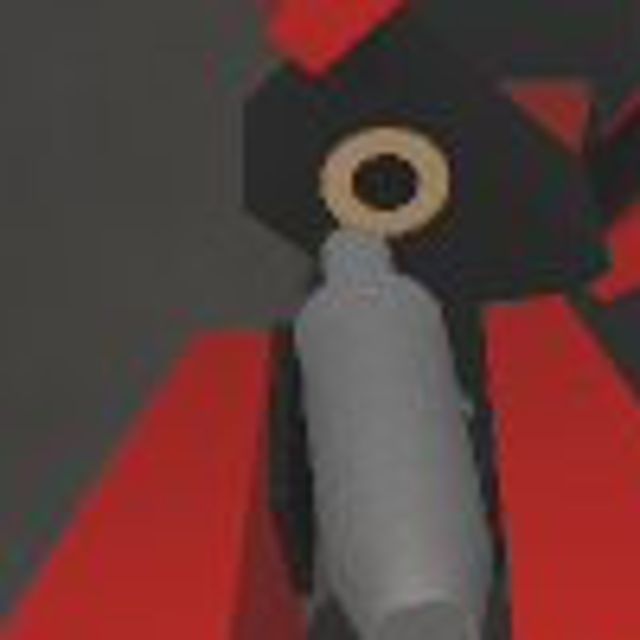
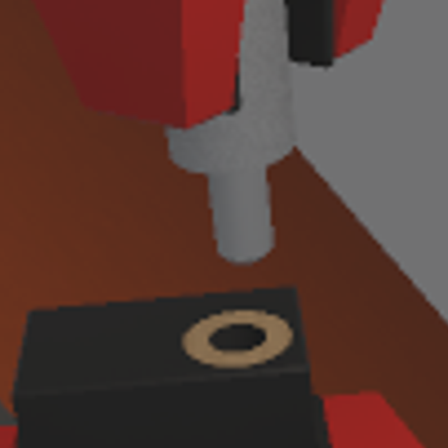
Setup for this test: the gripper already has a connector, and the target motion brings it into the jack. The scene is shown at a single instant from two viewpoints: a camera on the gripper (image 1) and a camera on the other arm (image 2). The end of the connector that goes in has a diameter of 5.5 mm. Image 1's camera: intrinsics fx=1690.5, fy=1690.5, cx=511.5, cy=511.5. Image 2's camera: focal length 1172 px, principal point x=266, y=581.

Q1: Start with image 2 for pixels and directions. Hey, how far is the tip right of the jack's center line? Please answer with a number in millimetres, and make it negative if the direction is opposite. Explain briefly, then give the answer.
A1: Tip at x=246, y=254, jack at x=237, y=338
Gap along the axis ≈ 7.6 mm
Pushed straight in, it lands at x=252, y=323
Its miss has a component of 16.1 px right
Scale that way ≈ 9.84 px/mm
Offset = 16.1 / 9.84 = 1.6 mm
Answer: 1.6

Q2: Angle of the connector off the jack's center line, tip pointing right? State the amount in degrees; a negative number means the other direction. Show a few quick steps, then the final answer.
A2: Tip at x=246, y=254
10 mm back along its center line: x=234, y=156
If it were straight, that would be at x=237, y=153
The difference has a component of 3.8 px left
At about 10.8 px/mm, that's 3.8 / 10.8 = 0.4 mm
Its back end leans asin(0.4 / 10) = 2° that way, so its tip points right
Answer: 2

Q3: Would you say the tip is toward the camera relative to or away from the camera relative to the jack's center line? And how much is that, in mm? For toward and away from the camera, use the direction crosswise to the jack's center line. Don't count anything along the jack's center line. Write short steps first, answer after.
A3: Image 2: tip at x=246, y=254, jack at x=237, y=338
Image 1: tip at x=354, y=246, jack at x=385, y=182
Let g be the gap along the axis, d the offset away from image 2's camera, and s the offset to the right in image 2
s ≈ 1.6 mm
In image 2 it looks 7.9 mm out along the axis: 0.87 g + 0.49 d = 7.9
In image 1 it looks -3.1 mm across the axis (right is positive): -0.75 d - 0.66 s = -3.1
Solving: g = 7.5 mm, d = 2.7 mm
Answer: Away, 2.7 mm
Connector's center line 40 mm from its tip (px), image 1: x=418, y=606
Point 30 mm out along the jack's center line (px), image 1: x=410, y=421
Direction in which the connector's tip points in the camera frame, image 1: [-0.17, -0.71, 0.68]
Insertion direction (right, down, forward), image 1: [-0.11, -0.72, 0.68]
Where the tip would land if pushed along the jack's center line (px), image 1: x=349, y=192
